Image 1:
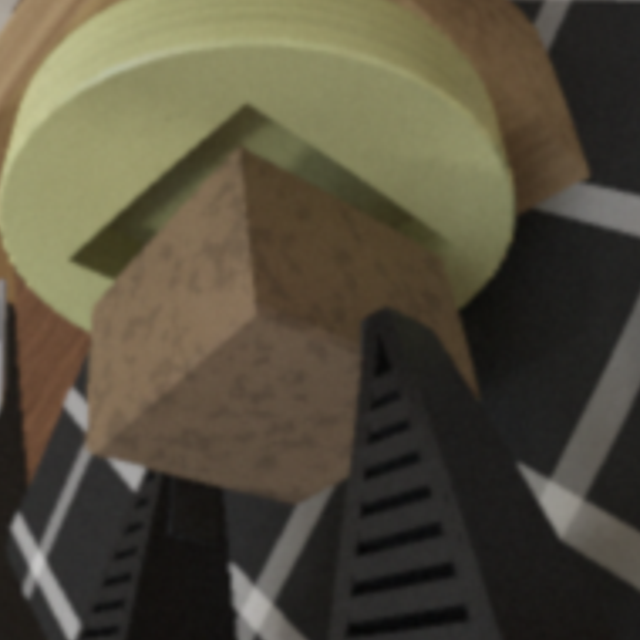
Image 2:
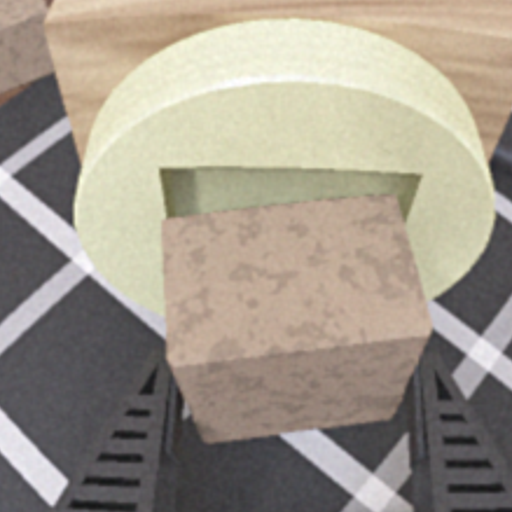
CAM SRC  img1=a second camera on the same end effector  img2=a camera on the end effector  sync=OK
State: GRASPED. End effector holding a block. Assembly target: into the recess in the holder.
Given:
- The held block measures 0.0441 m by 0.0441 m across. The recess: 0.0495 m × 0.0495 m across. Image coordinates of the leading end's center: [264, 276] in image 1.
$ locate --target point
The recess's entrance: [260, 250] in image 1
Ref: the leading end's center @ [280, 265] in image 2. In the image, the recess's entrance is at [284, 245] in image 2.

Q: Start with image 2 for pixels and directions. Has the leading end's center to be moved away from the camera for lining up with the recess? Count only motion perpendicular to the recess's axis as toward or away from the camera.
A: no
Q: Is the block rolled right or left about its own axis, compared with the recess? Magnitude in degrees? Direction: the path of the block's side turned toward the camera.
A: 4° left
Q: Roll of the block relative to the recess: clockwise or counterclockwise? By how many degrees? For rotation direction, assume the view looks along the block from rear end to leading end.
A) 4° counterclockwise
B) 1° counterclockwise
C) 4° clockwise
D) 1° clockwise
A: A
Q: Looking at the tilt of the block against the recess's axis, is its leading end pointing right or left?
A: left
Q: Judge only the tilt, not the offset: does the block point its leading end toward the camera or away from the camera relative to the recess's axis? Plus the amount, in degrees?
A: 1° toward
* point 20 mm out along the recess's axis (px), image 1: [260, 349]
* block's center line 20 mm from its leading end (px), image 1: [275, 371]
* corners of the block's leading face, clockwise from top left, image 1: [240, 148], [433, 254], [282, 367], [99, 301]
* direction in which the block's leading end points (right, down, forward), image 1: [-0.09, -0.86, 0.50]
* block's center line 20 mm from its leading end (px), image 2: [293, 348]
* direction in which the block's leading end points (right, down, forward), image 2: [-0.14, -0.91, 0.38]
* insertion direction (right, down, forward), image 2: [-0.02, -0.92, 0.39]
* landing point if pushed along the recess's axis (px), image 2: [280, 250]
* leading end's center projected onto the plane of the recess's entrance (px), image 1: [264, 257]
